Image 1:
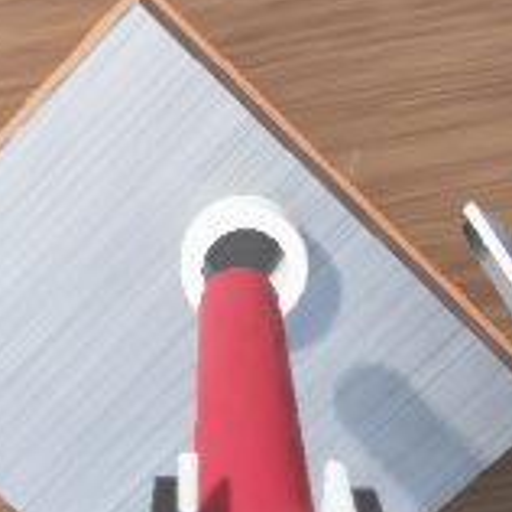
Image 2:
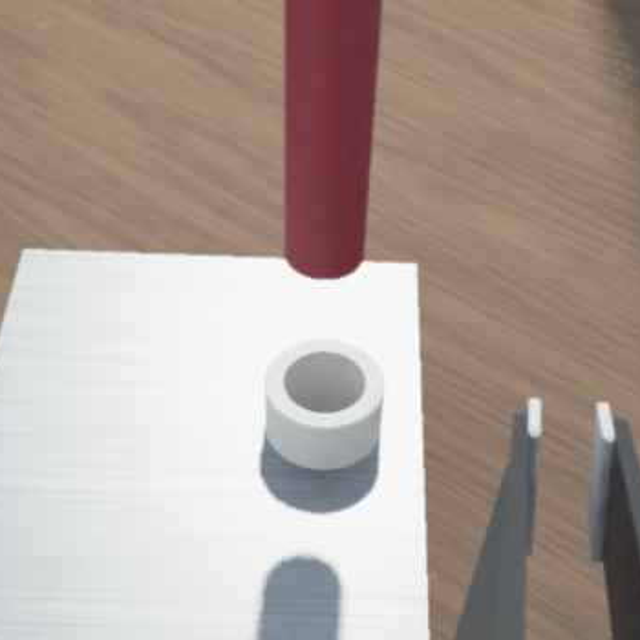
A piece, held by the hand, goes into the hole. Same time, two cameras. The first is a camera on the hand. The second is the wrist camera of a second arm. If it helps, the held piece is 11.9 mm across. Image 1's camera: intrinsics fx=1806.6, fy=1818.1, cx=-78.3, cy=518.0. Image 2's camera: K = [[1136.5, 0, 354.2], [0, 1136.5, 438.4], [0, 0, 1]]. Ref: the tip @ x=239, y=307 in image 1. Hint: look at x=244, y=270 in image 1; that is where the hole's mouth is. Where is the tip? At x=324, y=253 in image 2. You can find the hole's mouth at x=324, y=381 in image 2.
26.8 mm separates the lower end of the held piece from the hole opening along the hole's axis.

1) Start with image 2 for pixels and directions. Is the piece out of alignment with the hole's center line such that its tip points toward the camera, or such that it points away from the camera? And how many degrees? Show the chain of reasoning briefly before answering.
If it were straight, the piece would be seen about 48° from end-on
It's seen about 49° from end-on
Its back end leans 49 - 48 = 1° away from the camera, so its tip points toward the camera
Answer: 1° toward

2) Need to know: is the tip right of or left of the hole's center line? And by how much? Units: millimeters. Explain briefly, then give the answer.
Tip at x=324, y=253, hole at x=324, y=381
Gap along the axis ≈ 26.8 mm
Pushed straight in, it lands at x=320, y=375
Its miss has a component of 4.4 px left
Scale that way ≈ 6.04 px/mm
Offset = 4.4 / 6.04 = 0.7 mm
Answer: 0.7 mm left

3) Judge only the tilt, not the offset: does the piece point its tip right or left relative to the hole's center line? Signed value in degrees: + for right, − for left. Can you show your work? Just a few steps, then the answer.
Tip at x=324, y=253
30 mm back along its center line: x=330, y=73
If it were straight, that would be at x=329, y=76
The difference has a component of 1.4 px right
At about 7.86 px/mm, that's 1.4 / 7.86 = 0.2 mm
Its back end leans asin(0.2 / 30) = 0° that way
Answer: 0
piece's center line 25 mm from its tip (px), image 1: x=241, y=349
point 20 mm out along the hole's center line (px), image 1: x=248, y=299
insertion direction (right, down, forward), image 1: [0.14, -0.35, 0.93]
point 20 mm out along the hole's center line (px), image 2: x=327, y=294
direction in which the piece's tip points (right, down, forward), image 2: [-0.05, 0.64, 0.77]
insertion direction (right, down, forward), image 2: [-0.04, 0.62, 0.78]
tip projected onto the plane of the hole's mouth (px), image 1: x=234, y=267
